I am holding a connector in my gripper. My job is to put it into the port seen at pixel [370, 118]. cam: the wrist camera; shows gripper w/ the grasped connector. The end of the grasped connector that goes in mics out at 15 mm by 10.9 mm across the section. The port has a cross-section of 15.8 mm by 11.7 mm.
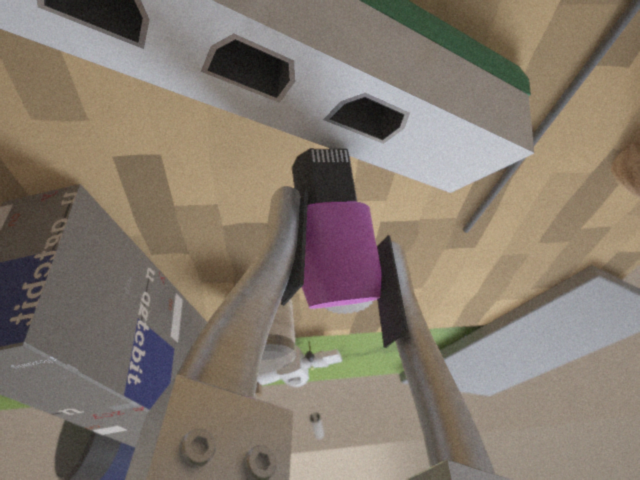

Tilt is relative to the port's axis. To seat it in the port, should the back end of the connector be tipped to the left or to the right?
left
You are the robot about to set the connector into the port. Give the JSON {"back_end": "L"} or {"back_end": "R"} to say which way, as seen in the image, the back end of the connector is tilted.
{"back_end": "R"}
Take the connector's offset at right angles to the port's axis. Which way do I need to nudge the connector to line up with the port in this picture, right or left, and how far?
Right, 11.3 mm
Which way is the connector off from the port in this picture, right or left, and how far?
Left, 11.3 mm
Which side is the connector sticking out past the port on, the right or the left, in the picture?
left
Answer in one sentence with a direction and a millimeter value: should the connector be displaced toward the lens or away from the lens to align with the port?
It should be displaced 15.9 mm toward the lens.
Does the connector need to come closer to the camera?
Yes.
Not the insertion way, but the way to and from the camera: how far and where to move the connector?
15.9 mm closer to the camera
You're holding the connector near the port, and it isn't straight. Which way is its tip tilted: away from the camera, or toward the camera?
toward
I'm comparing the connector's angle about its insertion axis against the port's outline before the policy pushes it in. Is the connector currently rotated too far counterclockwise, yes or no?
Yes.
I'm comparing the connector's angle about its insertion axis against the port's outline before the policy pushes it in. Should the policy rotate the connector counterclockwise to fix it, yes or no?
No.
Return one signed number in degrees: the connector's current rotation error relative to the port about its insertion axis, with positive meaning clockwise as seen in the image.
-11.9
